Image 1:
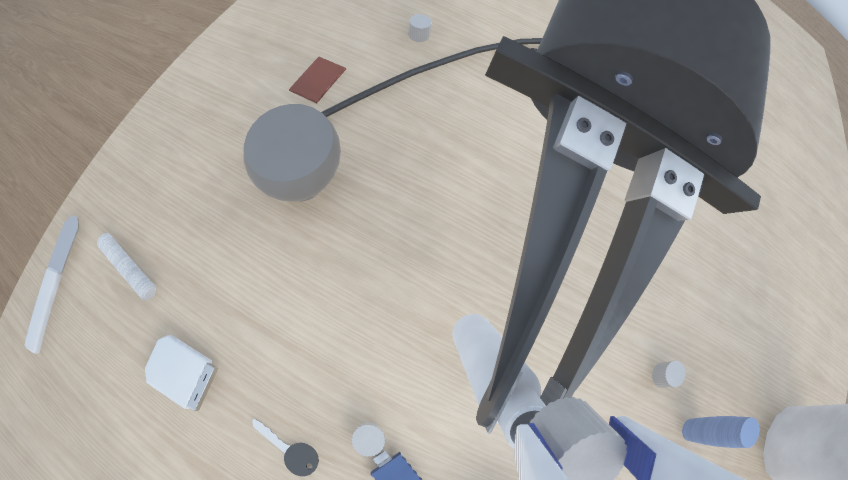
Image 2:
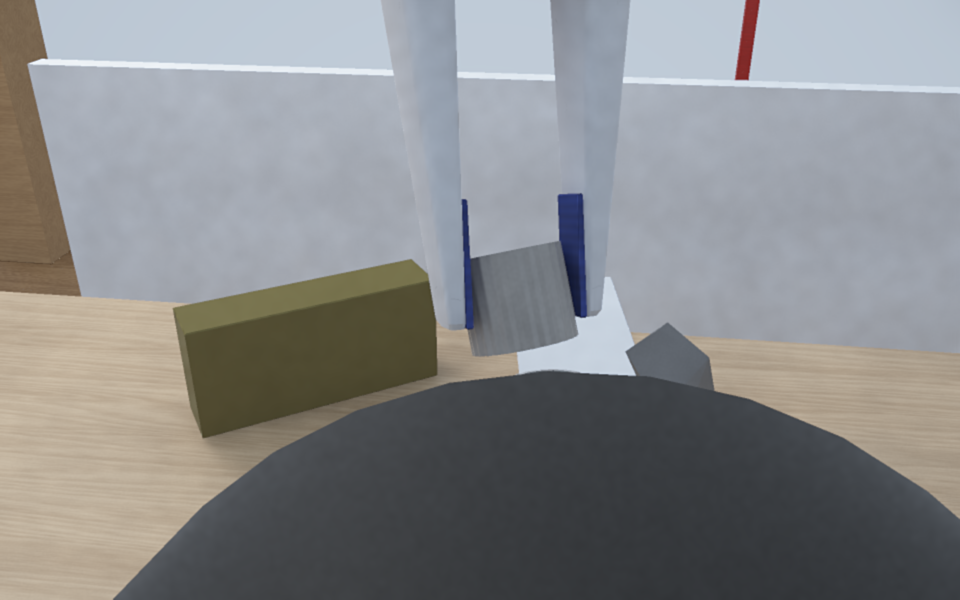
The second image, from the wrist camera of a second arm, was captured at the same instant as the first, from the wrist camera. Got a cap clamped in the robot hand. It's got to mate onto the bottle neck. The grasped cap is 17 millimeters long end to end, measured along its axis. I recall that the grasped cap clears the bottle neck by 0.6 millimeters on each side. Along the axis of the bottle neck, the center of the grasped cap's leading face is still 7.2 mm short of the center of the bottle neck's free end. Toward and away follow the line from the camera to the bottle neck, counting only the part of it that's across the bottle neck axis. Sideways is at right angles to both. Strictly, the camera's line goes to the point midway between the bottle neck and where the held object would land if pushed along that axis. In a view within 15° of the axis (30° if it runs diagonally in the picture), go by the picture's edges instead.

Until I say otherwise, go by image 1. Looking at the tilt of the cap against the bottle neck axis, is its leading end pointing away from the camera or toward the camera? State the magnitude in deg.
toward, 9°
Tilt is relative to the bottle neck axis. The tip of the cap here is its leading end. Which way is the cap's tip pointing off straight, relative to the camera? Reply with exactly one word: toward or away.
toward
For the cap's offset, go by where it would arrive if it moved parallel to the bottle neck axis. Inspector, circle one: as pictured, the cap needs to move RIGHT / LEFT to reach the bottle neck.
Left
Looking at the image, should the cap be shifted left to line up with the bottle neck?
Yes
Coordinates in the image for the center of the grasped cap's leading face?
(560, 430)
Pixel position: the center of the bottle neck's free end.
(531, 430)
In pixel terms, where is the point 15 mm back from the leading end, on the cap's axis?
(586, 462)
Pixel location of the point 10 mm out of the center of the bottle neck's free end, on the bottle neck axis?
(541, 446)
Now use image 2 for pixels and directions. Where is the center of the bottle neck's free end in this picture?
(548, 376)
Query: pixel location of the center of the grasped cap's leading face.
(525, 344)
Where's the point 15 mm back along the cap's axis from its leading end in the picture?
(509, 263)
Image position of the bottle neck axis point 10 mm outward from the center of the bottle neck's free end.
(546, 324)
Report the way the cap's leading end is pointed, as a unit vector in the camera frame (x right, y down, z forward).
[0.20, 0.98, 0.04]
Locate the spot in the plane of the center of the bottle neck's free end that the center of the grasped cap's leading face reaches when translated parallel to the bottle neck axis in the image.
(526, 383)
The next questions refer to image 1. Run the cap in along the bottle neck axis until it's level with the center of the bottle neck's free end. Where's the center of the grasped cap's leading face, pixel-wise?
(551, 419)
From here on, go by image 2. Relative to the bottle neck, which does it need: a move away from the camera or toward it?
away
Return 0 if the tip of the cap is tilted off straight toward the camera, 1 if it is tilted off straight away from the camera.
0
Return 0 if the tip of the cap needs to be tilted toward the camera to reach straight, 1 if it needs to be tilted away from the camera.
1
